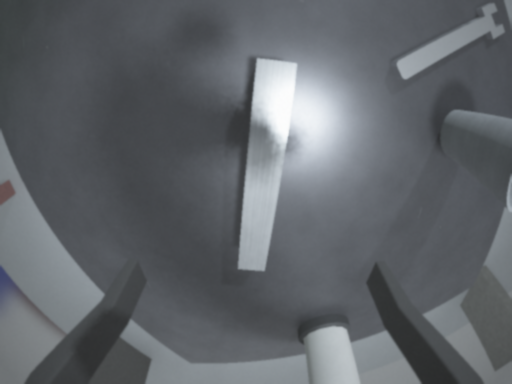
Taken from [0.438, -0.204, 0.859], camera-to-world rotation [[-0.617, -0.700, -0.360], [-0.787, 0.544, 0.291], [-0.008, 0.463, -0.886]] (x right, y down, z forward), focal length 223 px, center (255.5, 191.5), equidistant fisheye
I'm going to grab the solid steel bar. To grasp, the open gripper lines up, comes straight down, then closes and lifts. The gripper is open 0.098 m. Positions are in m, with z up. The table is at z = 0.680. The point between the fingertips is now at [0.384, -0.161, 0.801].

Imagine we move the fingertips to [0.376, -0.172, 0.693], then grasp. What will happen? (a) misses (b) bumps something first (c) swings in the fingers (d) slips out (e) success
e

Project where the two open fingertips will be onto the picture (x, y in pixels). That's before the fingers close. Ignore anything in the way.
[213, 171] and [331, 172]
